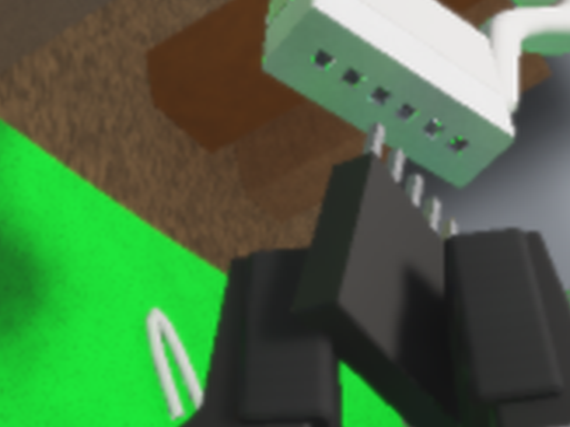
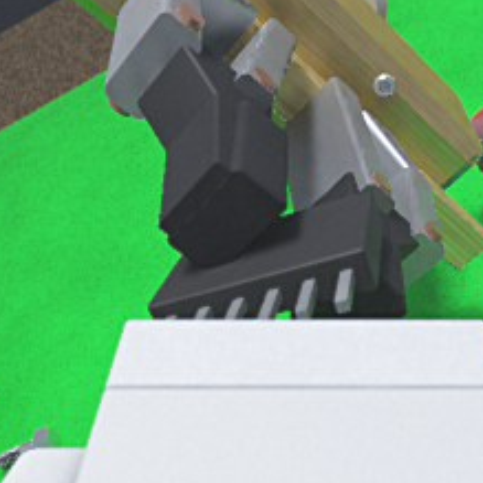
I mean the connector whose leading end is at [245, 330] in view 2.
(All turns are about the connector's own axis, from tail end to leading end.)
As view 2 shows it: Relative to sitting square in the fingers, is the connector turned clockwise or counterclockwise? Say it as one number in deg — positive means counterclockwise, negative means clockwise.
-28

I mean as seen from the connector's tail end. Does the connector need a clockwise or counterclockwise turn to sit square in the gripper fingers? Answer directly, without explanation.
clockwise

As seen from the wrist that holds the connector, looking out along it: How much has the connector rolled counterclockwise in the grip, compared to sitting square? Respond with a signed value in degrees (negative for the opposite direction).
+28

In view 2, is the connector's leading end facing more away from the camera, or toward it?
toward
